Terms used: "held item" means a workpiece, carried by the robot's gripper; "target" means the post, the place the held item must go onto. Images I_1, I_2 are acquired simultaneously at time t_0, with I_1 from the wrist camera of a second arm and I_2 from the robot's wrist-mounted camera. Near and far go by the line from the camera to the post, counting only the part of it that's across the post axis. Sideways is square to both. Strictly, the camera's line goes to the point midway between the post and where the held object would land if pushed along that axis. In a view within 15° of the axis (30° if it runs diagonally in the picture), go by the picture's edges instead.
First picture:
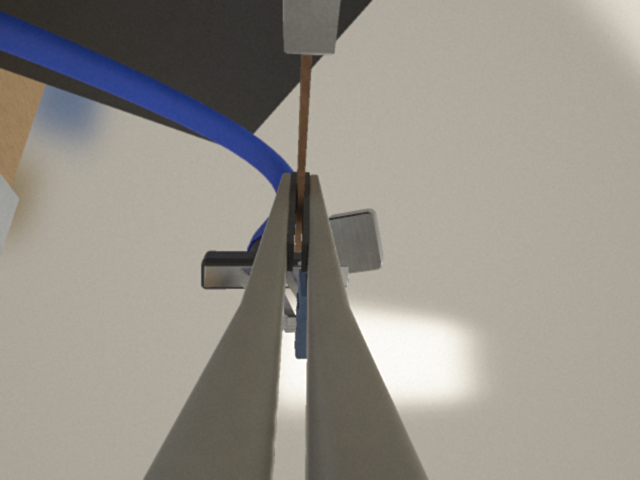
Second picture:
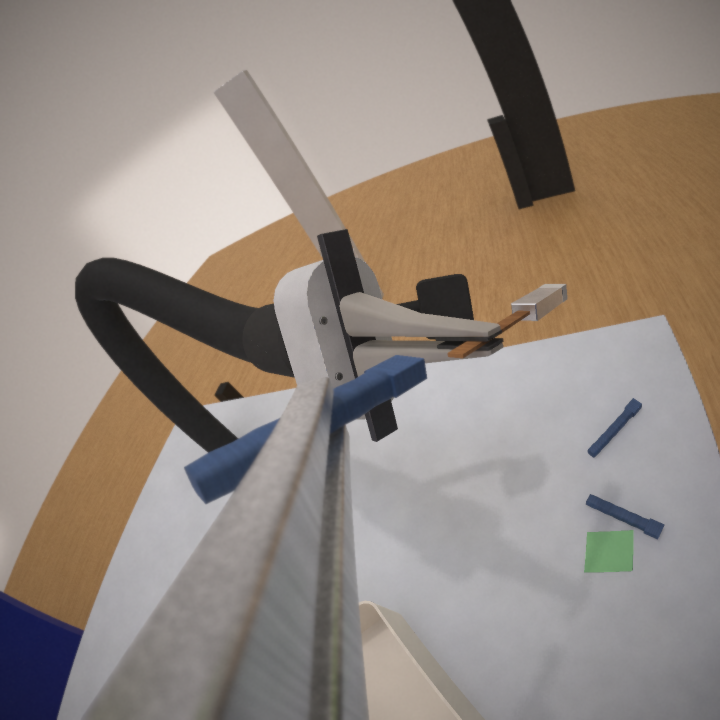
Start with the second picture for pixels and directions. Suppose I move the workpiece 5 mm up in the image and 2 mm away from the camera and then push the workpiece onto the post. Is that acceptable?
Not yet. That move goes the wrong way. Shift the workpiece 5 mm down in the image and 2 mm away from the camera. Then slide it straight on.
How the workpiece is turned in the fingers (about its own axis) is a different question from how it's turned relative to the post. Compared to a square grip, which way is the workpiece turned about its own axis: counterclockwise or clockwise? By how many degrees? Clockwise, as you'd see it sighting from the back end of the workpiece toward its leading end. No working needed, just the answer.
2 degrees counterclockwise
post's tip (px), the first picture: (297, 244)
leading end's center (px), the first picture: (309, 282)
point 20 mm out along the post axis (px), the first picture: (296, 274)
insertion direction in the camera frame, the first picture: [0.08, -0.61, -0.79]
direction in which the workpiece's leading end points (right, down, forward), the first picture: [0.08, -0.61, -0.79]
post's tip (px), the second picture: (455, 355)
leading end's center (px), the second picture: (411, 366)
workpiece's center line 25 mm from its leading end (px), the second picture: (359, 395)
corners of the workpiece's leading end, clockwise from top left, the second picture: (395, 354), (424, 357), (428, 378), (399, 374)
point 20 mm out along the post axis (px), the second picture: (424, 374)
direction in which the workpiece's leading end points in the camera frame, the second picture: [0.71, -0.36, 0.61]
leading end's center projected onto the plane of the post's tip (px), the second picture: (452, 342)
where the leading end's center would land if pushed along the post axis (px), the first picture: (312, 244)
